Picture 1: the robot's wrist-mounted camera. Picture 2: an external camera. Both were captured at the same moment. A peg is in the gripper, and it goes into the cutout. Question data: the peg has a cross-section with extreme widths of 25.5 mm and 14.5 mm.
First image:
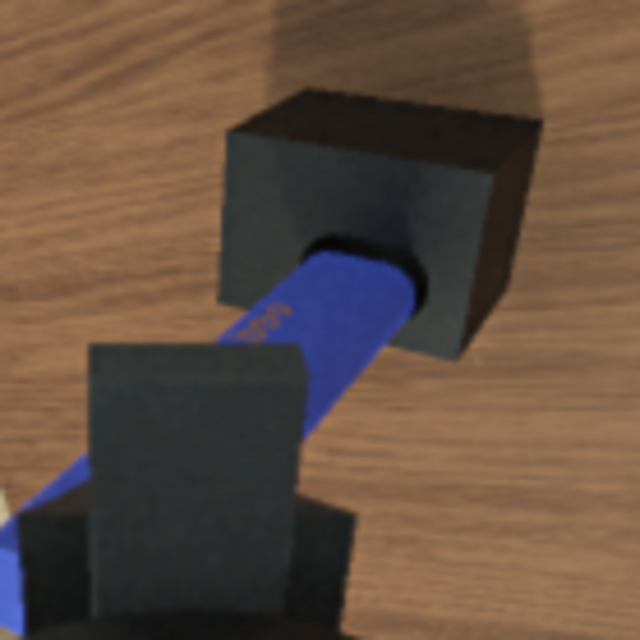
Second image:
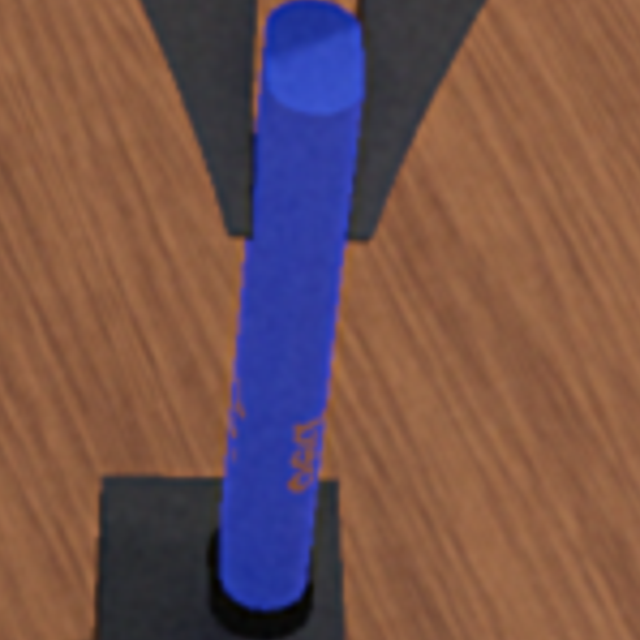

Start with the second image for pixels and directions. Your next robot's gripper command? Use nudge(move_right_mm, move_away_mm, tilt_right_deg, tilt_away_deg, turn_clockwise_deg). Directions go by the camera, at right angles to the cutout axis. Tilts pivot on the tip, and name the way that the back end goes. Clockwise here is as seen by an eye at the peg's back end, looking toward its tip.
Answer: nudge(-0.2, -0.7, 0, 0, 0)
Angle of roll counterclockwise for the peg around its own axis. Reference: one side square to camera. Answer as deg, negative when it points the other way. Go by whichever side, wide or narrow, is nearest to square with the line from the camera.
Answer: 5.9
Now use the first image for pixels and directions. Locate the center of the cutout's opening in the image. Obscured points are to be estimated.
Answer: (362, 278)
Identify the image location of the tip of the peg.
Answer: (355, 289)
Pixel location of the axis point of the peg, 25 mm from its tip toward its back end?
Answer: (309, 336)
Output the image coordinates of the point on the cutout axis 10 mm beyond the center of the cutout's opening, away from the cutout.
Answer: (345, 295)
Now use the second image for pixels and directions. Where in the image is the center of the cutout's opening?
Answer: (259, 576)
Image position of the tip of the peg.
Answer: (263, 551)
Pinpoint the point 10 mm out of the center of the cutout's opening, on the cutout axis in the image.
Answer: (263, 538)
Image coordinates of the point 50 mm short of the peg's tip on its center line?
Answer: (283, 350)
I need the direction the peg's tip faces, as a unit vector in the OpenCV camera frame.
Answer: [-0.08, 0.64, 0.77]
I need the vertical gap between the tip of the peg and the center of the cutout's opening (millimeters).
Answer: 5.8 mm
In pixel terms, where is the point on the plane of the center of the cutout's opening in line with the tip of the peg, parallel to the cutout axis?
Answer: (261, 573)
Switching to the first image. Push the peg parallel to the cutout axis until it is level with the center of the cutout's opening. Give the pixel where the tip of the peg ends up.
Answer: (365, 280)
